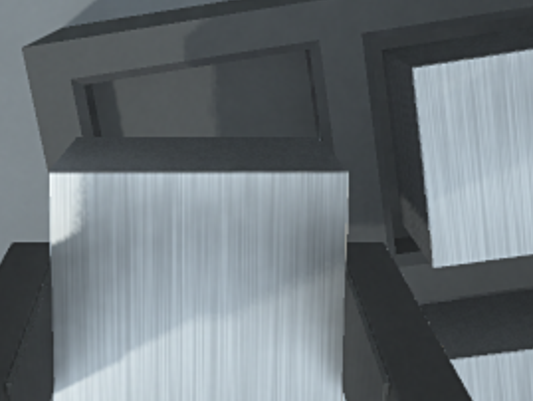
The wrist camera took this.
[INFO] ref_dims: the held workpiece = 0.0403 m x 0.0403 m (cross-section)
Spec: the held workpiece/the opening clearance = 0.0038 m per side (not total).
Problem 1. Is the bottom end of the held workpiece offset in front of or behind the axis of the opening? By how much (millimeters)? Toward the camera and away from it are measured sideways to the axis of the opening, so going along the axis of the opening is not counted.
behind, 3 mm
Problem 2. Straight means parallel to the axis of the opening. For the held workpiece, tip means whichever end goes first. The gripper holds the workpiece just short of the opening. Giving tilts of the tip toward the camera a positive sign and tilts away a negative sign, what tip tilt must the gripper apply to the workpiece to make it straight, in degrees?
+4°
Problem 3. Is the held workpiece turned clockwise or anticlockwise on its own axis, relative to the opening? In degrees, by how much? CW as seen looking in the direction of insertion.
clockwise, 9°
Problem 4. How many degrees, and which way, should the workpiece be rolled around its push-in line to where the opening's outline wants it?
9° counterclockwise.
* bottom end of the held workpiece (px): [197, 252]
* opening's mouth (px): [213, 178]
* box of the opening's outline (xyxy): [81, 50, 340, 297]
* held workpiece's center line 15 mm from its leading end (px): [198, 293]
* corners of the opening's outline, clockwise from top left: [81, 86], [311, 50], [340, 267], [123, 297]
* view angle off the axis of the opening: 20°
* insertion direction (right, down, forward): [0.02, -0.17, 0.99]
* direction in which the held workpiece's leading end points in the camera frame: [-0.01, -0.10, 0.99]
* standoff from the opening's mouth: 27 mm
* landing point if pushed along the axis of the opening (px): [200, 193]
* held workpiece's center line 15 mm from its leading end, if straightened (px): [195, 300]
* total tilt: 4°
